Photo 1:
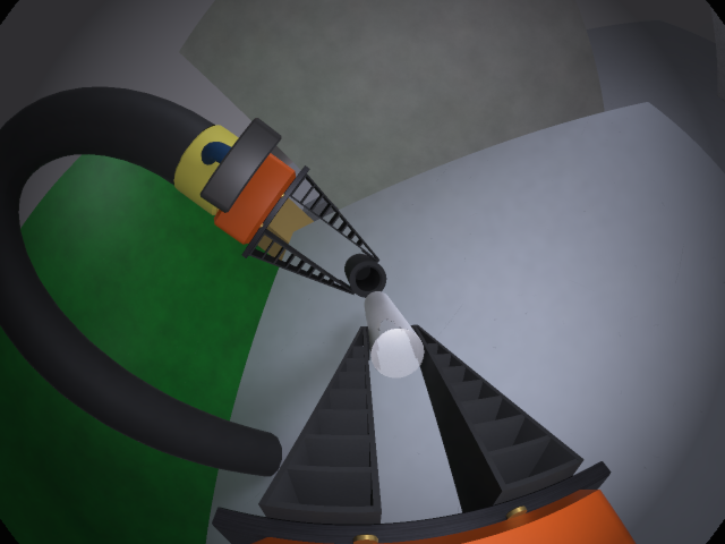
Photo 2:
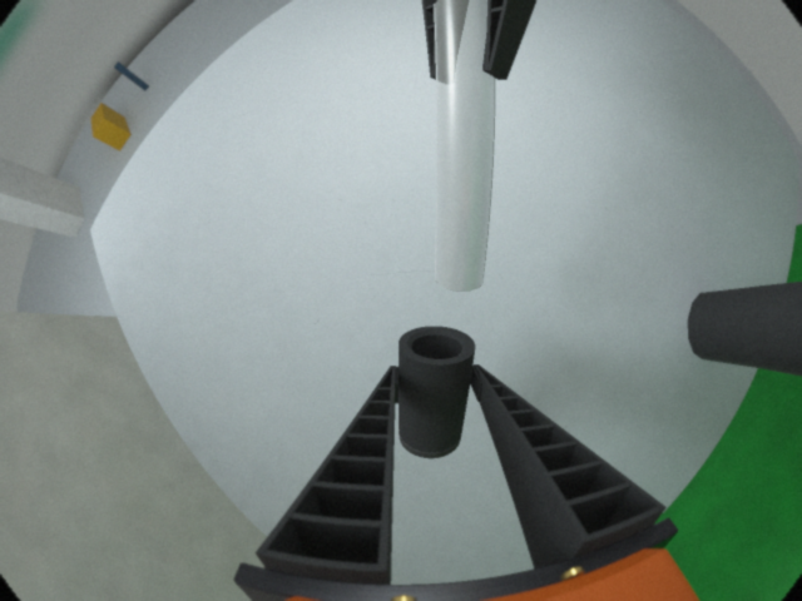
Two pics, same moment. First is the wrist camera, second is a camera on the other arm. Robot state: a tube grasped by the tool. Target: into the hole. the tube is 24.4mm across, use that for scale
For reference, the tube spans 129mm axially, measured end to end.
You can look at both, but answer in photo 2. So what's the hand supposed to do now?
Tilt the tube's tail end 10 deg to the far side, pivoting on its tip. Shift the tube 0.0087 m left and 0.0155 m to the near side. Then slide it straight in.
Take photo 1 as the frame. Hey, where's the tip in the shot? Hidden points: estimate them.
(377, 304)
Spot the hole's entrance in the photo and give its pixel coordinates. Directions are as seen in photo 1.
(368, 279)
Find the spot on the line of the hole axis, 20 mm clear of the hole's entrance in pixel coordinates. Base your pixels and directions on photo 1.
(371, 284)
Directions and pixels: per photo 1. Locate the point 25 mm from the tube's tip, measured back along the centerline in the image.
(379, 309)
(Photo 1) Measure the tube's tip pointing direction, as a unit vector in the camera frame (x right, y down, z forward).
[-0.02, -0.06, 1.00]
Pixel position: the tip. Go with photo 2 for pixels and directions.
(458, 280)
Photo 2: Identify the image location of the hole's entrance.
(437, 343)
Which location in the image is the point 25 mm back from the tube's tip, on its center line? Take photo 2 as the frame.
(462, 232)
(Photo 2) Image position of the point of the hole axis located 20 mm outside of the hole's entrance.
(439, 305)
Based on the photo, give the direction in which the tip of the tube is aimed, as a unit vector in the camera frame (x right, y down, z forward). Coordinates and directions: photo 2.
[0.02, 0.85, 0.53]
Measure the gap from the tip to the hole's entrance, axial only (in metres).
0.0273 m
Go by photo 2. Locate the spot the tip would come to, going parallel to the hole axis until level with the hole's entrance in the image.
(455, 329)
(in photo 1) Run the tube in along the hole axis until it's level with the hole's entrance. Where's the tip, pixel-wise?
(372, 296)
